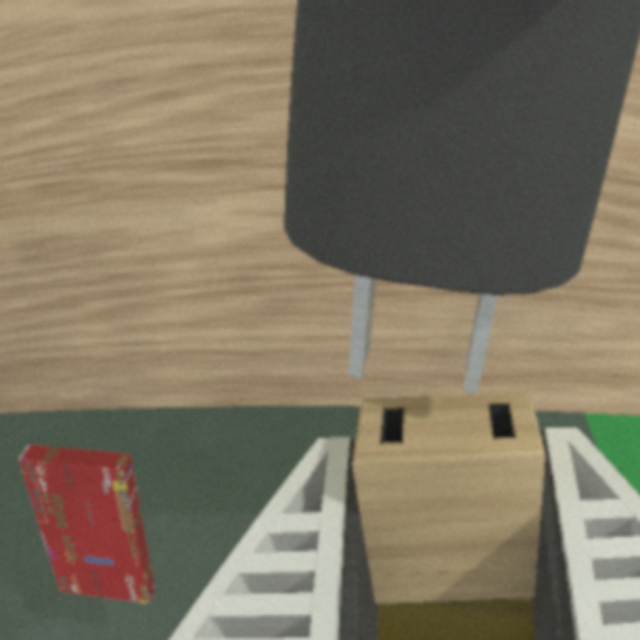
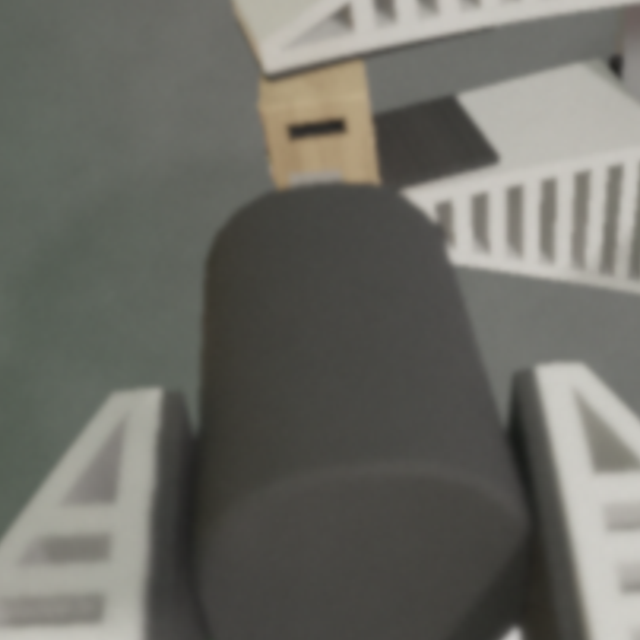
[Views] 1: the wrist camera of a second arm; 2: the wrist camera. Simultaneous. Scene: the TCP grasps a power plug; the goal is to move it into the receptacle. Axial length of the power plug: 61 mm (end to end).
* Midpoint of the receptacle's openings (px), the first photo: (447, 422)
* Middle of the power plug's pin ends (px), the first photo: (415, 371)
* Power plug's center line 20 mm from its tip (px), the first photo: (439, 203)
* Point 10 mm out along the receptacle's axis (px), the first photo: (443, 345)
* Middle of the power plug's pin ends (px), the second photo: (318, 220)
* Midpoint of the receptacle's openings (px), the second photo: (324, 168)
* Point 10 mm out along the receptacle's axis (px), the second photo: (326, 218)
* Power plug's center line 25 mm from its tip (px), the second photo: (333, 335)
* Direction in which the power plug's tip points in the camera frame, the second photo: [-0.06, -0.72, 0.69]
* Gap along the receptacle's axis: 6.2 mm
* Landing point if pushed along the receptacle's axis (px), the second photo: (317, 189)
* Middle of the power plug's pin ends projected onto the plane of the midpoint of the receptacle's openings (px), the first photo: (418, 417)
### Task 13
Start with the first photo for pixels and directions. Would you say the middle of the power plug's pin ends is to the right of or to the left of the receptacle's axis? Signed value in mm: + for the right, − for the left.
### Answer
-3.3
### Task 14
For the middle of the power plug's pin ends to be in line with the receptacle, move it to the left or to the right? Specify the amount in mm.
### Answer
3.3 mm right
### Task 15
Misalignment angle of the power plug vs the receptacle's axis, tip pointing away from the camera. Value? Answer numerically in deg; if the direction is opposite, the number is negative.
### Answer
4
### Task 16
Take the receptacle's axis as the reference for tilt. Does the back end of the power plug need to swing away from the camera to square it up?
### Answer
Yes
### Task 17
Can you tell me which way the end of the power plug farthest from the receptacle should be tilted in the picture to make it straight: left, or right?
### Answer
Left
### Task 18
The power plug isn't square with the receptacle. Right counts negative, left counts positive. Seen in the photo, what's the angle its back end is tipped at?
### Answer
-10°
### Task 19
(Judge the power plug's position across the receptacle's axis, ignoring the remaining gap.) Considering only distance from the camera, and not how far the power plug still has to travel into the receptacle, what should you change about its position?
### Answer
Move it closer to the camera
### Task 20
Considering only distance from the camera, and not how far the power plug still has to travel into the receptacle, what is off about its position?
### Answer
It is too far from the camera
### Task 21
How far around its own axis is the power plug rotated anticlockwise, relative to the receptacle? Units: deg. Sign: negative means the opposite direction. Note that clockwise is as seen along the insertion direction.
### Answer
-4
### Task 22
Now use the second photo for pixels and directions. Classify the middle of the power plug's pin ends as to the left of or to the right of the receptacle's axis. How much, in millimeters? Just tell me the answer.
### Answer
1.0 mm left
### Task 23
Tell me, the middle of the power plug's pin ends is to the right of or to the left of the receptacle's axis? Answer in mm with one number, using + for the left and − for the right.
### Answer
1.0
